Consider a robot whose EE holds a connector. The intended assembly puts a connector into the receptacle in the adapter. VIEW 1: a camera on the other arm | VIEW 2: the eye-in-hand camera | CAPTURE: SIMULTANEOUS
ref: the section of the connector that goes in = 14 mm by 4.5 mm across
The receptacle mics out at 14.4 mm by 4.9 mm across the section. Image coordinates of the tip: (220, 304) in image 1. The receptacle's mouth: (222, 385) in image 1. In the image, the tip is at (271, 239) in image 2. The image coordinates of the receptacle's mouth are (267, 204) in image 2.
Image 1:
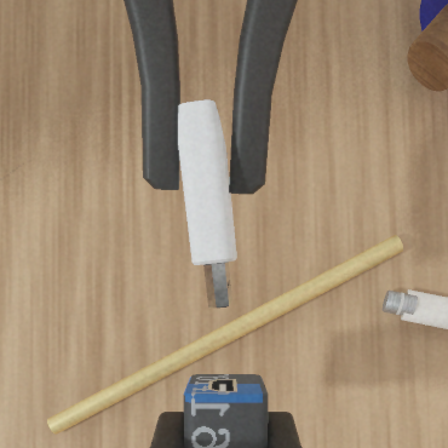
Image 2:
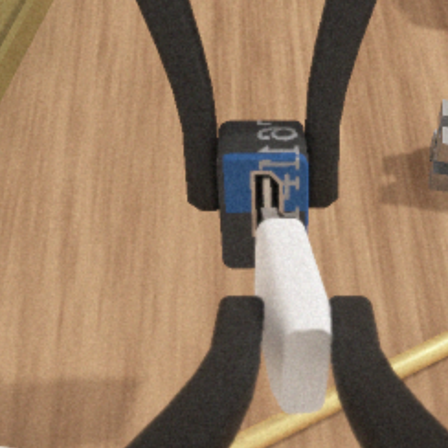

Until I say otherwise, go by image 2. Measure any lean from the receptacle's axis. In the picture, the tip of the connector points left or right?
left
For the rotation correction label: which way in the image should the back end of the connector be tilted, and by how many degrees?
Left, 6°
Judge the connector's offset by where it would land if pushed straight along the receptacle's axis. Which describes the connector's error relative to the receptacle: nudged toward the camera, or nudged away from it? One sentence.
It's nudged toward the camera.
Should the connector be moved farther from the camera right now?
Yes
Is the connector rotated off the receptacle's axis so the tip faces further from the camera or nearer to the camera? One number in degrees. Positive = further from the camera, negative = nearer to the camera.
3
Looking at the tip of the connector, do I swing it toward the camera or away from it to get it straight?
Toward
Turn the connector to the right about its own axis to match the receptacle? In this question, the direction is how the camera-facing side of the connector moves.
No
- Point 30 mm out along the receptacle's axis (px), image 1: (222, 251)
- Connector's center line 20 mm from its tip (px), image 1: (210, 208)
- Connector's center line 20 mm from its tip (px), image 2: (287, 301)
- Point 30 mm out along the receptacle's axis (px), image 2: (271, 295)
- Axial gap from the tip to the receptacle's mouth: 18.5 mm
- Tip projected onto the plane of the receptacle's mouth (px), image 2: (268, 187)
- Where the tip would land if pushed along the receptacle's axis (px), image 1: (220, 388)
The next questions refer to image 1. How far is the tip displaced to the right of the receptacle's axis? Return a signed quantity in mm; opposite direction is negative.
-0.4
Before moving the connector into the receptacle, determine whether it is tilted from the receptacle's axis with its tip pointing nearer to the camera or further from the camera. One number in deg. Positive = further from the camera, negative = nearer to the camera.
3
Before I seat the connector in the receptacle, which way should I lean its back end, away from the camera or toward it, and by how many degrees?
Away from the camera, by 3 degrees.
